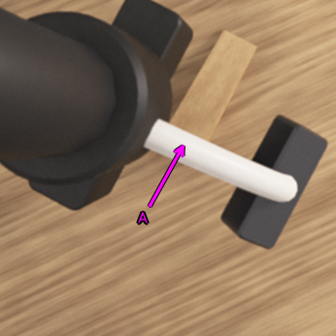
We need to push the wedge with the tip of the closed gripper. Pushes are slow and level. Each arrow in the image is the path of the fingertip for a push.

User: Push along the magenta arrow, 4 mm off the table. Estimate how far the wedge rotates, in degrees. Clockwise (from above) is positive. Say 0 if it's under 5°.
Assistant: 0
